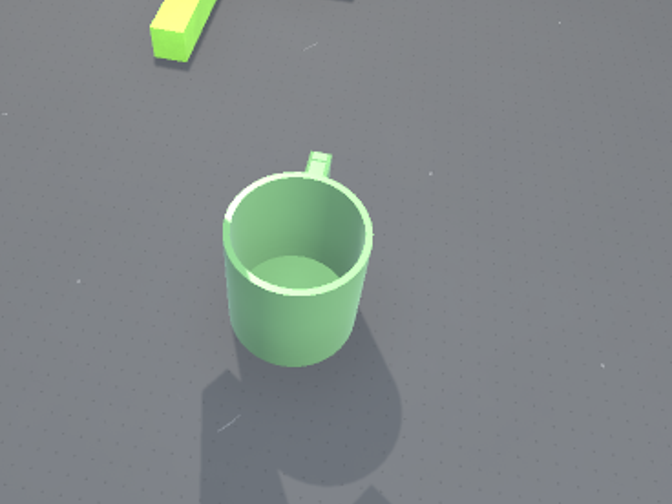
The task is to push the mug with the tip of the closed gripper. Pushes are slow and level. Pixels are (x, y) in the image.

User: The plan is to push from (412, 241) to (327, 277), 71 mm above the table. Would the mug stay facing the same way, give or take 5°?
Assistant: No
